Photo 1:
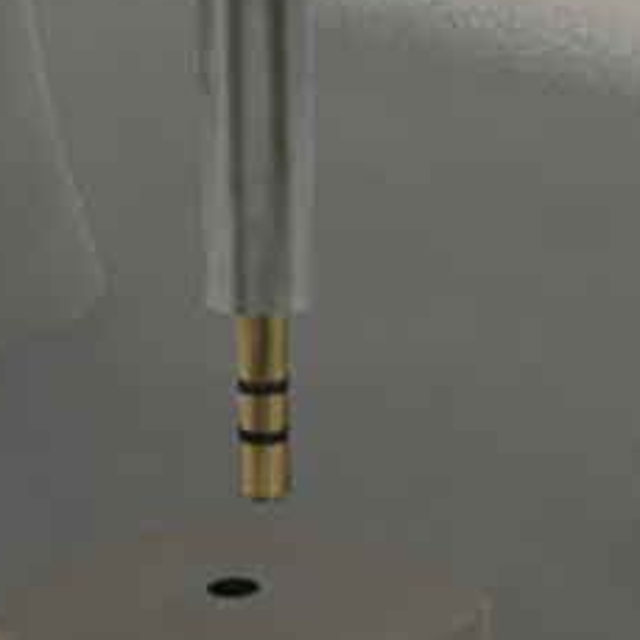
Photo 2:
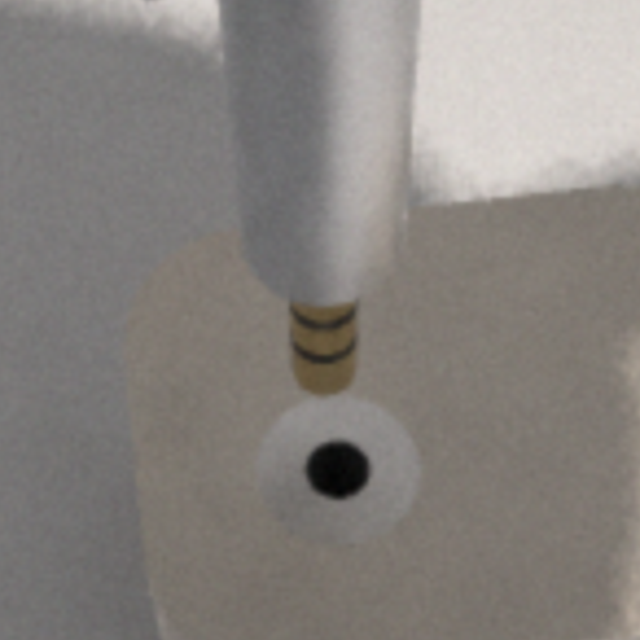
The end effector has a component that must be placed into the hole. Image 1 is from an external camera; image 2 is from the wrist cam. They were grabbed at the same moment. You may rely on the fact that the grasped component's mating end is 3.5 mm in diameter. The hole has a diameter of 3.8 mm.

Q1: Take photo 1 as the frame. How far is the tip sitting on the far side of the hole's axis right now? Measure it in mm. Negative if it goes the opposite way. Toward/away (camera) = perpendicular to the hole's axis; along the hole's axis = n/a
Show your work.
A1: Photo 1: tip at x=265, y=496, hole at x=233, y=588
Photo 2: tip at x=324, y=372, hole at x=337, y=469
Let g be the gap along the axis, d the offset away from photo 1's camera, and s the offset to the right in photo 1
s ≈ 2.4 mm
In photo 1 it looks 6.2 mm out along the axis: 0.93 g + 0.38 d = 6.2
In photo 2 it looks 5.3 mm out along the axis: 0.42 g - 0.7 d + 0.58 s = 5.3
Solving: g = 7.2 mm, d = -1.3 mm
=> -1.3
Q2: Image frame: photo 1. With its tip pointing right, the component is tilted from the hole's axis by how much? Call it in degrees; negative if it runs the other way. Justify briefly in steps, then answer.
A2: Tip at x=265, y=496
30 mm back along its center line: x=256, y=70
If it were straight, that would be at x=250, y=72
The difference has a component of 6.5 px right
At about 14.85 px/mm, that's 6.5 / 14.85 = 0.4 mm
Its back end leans asin(0.4 / 30) = 1° that way, so its tip points left
=> -1
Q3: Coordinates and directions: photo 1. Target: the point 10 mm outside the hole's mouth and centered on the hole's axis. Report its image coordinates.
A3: x=228, y=452
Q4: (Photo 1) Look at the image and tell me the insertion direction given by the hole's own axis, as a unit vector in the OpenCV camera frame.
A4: [0.03, 0.98, 0.18]
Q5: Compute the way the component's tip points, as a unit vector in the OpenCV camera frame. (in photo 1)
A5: [0.02, 0.99, 0.17]
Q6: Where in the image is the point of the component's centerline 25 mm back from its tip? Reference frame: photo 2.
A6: x=320, y=91
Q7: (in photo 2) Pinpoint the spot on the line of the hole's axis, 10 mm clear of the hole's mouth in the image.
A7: x=342, y=391
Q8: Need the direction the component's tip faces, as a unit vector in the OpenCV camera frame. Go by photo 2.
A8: [0.02, 0.43, 0.90]
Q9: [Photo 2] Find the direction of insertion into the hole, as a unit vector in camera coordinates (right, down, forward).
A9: [0.00, 0.43, 0.90]
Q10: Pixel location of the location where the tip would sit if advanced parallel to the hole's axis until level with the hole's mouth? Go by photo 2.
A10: x=322, y=429
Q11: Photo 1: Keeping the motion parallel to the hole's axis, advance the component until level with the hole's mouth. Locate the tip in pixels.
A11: x=268, y=594
